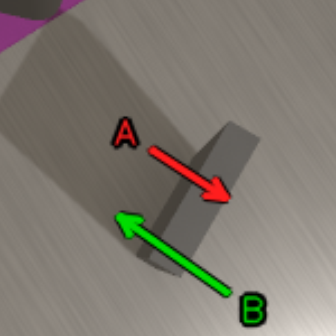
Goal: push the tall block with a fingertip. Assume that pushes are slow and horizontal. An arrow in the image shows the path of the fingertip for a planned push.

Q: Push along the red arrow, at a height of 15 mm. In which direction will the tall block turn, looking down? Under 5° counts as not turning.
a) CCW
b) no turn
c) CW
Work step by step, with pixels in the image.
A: The push goes from [152, 150] to [225, 197].
In the image, it goes mostly right.
The center of mass is at [187, 207]. Projected to the push's height, it's at [177, 212].
The push's line passes above the center of mass.
Pushing right, above the center of mass, turns it clockwise.
Answer: c
